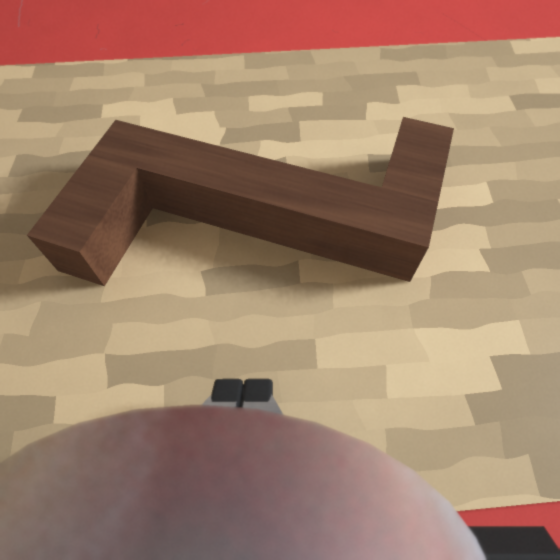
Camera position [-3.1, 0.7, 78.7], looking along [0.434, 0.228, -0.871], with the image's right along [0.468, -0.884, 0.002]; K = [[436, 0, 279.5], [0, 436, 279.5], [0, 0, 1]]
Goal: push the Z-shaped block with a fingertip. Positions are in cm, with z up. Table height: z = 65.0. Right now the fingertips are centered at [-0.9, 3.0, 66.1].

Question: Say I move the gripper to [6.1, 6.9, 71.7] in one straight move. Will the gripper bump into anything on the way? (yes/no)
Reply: no

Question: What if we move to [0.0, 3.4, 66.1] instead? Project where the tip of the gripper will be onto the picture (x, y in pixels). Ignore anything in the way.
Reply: [249, 368]

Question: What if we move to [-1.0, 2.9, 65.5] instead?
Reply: [247, 412]

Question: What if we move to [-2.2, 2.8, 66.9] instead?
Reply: [225, 442]

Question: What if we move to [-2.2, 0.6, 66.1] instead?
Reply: [300, 489]

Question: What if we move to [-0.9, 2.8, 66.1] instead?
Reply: [251, 406]
